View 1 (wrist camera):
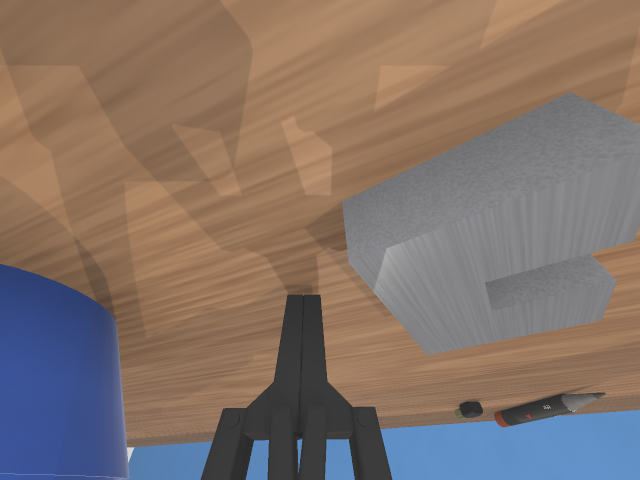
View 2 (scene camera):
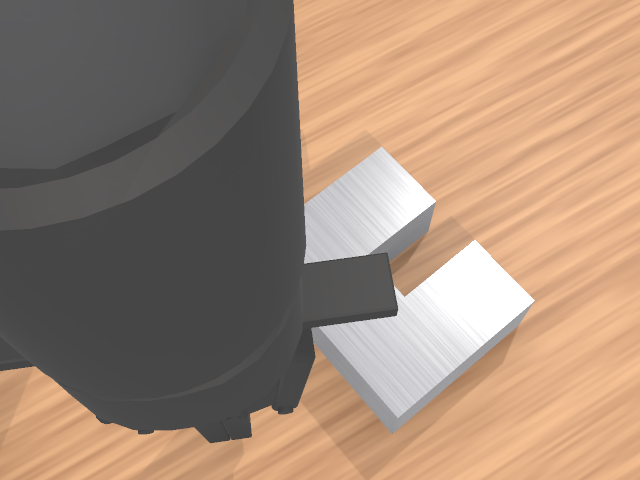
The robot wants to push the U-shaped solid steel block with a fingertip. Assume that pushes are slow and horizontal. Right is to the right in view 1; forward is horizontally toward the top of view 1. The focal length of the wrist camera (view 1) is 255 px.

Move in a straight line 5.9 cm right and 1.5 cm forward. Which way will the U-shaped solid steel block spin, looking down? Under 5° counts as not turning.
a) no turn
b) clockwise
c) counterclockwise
c
